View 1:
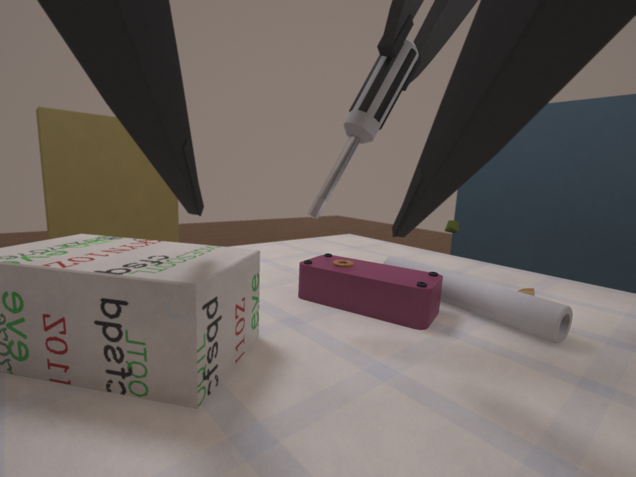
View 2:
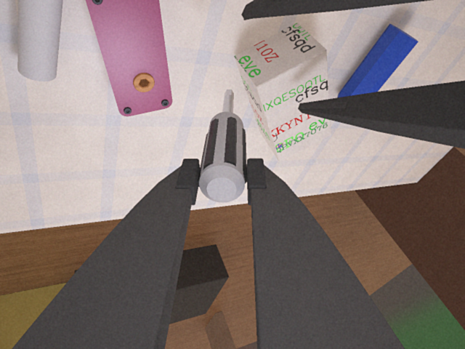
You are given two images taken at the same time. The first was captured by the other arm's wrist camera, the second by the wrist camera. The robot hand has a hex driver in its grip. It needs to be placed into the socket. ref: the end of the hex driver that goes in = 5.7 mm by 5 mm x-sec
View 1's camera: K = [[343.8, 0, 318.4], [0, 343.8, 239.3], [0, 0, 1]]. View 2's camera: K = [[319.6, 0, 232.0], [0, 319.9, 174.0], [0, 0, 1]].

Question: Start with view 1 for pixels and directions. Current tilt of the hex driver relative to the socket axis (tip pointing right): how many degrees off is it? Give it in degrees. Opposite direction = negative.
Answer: -25
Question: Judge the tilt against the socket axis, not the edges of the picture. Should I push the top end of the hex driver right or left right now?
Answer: Left
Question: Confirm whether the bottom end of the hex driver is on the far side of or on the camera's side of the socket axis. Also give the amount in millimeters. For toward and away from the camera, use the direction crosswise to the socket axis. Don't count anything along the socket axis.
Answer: Camera's side, 41.3 mm
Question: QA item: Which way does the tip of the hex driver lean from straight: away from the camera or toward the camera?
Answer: The tip leans 13° toward the camera.
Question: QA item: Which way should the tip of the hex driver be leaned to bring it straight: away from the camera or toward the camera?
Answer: The tip should be leaned 13° away from the camera.
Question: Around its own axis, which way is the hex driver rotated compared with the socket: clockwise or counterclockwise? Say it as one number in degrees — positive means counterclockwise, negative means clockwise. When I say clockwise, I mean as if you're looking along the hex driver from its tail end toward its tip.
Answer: 0
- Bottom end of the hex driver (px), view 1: [312, 217]
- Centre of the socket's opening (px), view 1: [343, 262]
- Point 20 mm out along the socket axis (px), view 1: [345, 230]
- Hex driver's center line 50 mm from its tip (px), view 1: [361, 127]
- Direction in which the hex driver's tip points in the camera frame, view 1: [-0.48, 0.88, -0.02]
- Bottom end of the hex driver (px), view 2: [229, 93]
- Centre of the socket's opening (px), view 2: [144, 83]
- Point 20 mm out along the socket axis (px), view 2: [151, 102]
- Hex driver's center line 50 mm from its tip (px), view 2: [226, 130]
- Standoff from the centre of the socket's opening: 31.8 mm
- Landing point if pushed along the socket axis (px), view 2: [211, 65]
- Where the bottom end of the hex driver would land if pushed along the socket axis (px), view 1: [309, 280]
